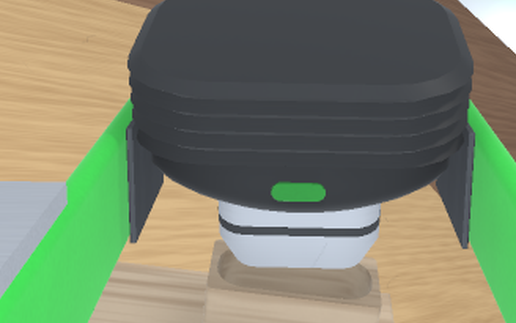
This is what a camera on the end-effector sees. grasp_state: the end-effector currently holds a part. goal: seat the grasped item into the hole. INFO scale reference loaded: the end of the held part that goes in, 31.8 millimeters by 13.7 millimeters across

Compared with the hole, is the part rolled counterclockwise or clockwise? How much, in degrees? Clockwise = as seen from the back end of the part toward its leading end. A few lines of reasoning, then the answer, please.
Across its leading end, its midline runs from [234, 247] to [362, 250]
Matched to the hole, that would run from [234, 247] to [362, 250]
So it's rolled about 0°
Final answer: 0°

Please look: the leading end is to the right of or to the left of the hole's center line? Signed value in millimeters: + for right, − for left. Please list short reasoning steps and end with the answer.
Leading end at [298, 249], hole at [295, 272]
Gap along the axis ≈ 5.7 mm
Pushed straight in, it lands at [295, 272]
Its miss has a component of 0.2 px right
Scale that way ≈ 4.86 px/mm
Offset = 0.2 / 4.86 = 0.0 mm
Final answer: 0.0

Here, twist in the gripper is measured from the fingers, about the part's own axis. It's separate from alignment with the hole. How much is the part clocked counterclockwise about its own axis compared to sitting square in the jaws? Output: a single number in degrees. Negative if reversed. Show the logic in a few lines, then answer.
Across its leading end, its midline runs from [234, 247] to [362, 250]
Square in the fingers, that would run from [234, 248] to [362, 249]
So it's rolled about 1° clockwise
Final answer: -1

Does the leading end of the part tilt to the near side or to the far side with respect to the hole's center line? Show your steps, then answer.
Leading end at [298, 249]
30 mm back along its center line: [300, 122]
If it were straight, that would be at [319, 116]
The difference has a component of 6.9 px to the near side
At about 2.24 px/mm, that's 6.9 / 2.24 = 3.1 mm
Its back end leans asin(3.1 / 30) = 6° that way, so its leading end points to the far side
Final answer: far side
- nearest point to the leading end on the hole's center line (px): [298, 249]
